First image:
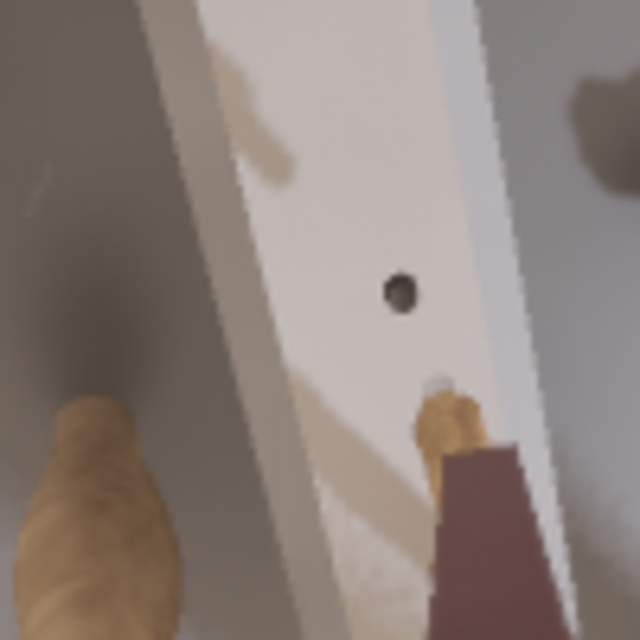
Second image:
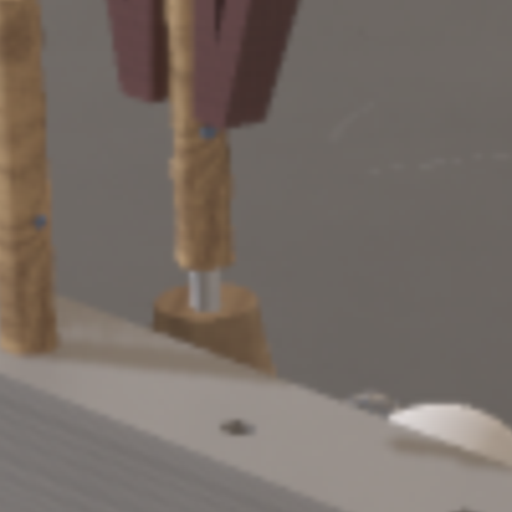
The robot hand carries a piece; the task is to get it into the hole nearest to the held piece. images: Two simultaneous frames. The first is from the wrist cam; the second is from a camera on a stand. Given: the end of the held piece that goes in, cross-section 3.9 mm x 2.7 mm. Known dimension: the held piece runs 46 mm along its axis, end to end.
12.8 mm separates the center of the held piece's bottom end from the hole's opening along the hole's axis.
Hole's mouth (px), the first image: [401, 293]
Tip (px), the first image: [437, 392]
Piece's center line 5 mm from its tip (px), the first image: [446, 421]
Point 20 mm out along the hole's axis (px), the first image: [433, 408]
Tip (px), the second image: [206, 306]
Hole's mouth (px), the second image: [238, 428]
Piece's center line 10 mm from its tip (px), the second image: [203, 215]
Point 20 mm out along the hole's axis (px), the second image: [231, 246]
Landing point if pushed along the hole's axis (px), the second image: [211, 422]
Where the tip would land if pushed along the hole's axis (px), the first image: [416, 319]

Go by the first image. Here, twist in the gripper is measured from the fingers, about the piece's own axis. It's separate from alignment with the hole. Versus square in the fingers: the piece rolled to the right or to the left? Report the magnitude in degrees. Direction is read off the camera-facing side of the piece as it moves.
Hard to tell from this view: probably between 12° right and 54° right. A closer look or another angle would help.

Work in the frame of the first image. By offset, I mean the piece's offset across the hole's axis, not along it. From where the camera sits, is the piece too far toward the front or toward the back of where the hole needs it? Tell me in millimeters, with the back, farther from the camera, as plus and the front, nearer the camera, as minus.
+3.2 mm

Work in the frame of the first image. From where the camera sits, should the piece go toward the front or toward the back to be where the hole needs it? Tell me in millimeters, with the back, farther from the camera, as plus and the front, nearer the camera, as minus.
-3.2 mm

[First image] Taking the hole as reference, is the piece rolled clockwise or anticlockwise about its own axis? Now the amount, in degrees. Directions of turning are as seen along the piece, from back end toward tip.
Unclear from this view: probably between 53° clockwise and 11° clockwise. I'd look again from closer, or from another side.
